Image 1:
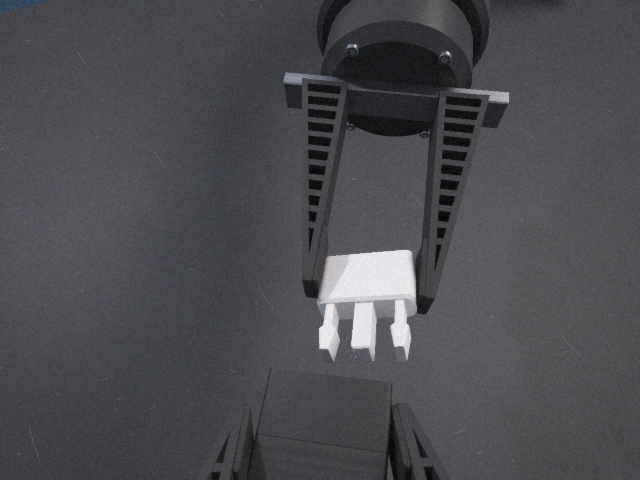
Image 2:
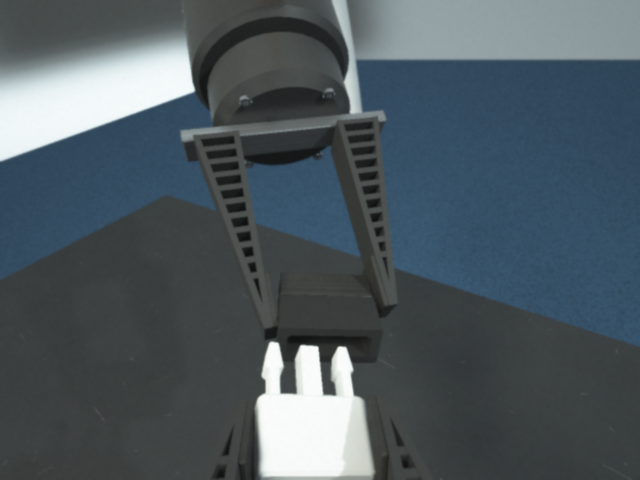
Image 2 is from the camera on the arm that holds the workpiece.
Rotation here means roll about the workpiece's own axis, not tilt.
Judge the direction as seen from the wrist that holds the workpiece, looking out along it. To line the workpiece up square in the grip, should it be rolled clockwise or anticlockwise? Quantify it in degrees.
15° anticlockwise
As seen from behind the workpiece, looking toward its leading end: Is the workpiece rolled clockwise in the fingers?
yes
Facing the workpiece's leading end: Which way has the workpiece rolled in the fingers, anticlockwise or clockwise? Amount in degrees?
15° anticlockwise
